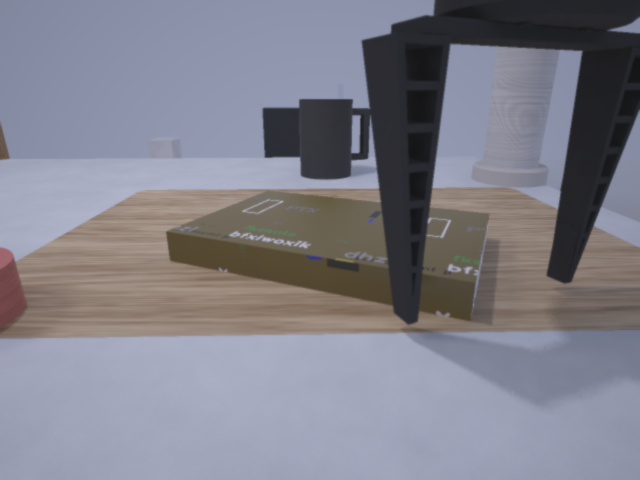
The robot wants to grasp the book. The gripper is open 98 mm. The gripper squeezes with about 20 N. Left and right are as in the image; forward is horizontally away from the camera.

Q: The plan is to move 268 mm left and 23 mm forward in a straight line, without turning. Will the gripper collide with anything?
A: Yes.
